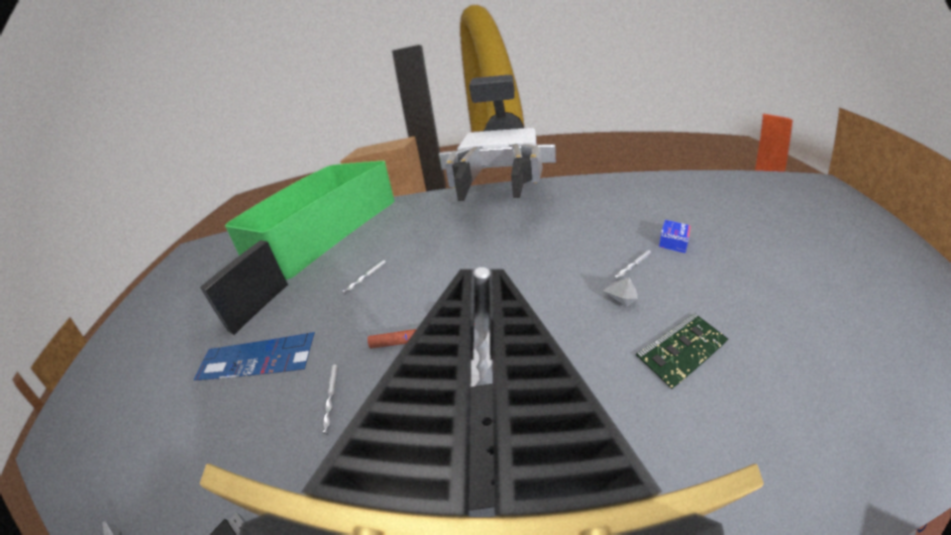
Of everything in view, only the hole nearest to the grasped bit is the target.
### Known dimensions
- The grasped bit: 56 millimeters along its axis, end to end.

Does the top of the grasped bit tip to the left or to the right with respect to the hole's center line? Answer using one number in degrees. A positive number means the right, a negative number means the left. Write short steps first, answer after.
Lower end at [481, 375]
50 mm back along its center line: [481, 285]
If it were straight, that would be at [462, 279]
The difference has a component of 17.7 px to the right
At about 3.19 px/mm, that's 17.7 / 3.19 = 5.5 mm
Its top leans asin(5.5 / 50) = 6° that way, so its lower end points to the left
Answer: 6

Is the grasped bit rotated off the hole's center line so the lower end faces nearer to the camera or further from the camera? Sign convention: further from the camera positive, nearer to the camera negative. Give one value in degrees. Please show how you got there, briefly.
If it were straight, the grasped bit would be seen about 38° from end-on
It's seen about 33° from end-on
Its top leans 38 - 33 = 5° nearer to the camera, so its lower end points further from the camera
Answer: 5

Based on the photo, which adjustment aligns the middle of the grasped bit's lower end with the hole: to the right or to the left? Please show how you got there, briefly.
Lower end at [481, 375], hole at [486, 421]
Gap along the axis ≈ 40.6 mm
Pushed straight in, it lands at [491, 421]
Its miss has a component of 4.7 px to the right
Scale that way ≈ 1.97 px/mm
Offset = 4.7 / 1.97 = 2.4 mm
Answer: Left

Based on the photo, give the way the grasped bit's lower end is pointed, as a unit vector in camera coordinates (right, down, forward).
[0.00, 0.79, 0.61]
